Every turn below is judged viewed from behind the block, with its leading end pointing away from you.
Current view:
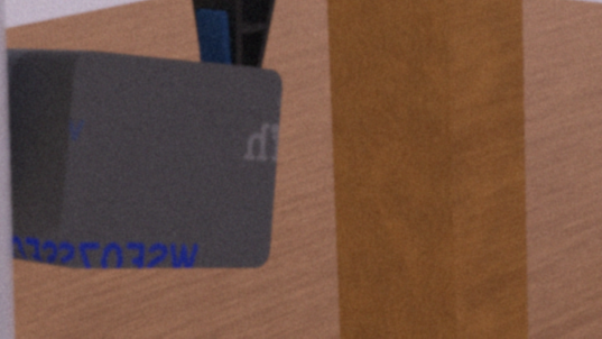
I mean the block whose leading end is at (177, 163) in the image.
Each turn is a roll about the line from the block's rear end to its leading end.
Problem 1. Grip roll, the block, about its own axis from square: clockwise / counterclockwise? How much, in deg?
counterclockwise, 15 deg

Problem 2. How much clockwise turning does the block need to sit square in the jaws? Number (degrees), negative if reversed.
15
